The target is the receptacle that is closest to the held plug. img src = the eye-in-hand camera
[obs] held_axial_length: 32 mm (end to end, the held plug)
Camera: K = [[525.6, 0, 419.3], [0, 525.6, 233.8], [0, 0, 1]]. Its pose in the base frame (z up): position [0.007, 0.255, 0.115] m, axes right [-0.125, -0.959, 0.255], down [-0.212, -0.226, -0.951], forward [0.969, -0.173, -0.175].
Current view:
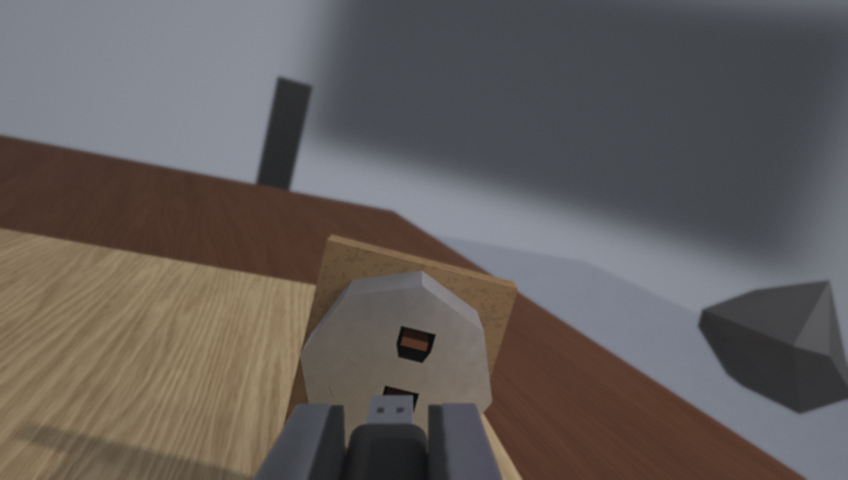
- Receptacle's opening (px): [414, 345]
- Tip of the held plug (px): [392, 412]
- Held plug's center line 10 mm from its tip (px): [389, 442]
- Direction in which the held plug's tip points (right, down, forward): [0.00, -0.18, 0.98]
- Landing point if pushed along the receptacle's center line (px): [397, 354]
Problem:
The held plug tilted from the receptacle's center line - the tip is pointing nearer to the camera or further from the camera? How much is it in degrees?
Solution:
0 degrees
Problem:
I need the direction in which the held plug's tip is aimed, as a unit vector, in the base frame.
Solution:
[0.99, -0.13, 0.00]
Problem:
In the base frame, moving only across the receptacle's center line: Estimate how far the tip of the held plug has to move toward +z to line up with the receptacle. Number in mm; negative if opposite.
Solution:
3.3
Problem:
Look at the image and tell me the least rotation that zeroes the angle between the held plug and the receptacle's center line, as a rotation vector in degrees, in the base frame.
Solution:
[0, 0, 0]
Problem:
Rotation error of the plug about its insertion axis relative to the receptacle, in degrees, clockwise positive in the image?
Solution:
-15
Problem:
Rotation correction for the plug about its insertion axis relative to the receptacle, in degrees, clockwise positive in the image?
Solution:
+15
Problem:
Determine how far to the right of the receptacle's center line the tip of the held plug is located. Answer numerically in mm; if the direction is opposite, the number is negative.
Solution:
-4.0
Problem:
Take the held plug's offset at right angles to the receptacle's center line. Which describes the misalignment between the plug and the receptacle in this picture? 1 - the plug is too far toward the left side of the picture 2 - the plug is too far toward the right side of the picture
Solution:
1
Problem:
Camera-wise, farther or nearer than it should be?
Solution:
Farther
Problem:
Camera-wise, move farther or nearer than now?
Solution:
Nearer
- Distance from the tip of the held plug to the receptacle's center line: 4.7 mm
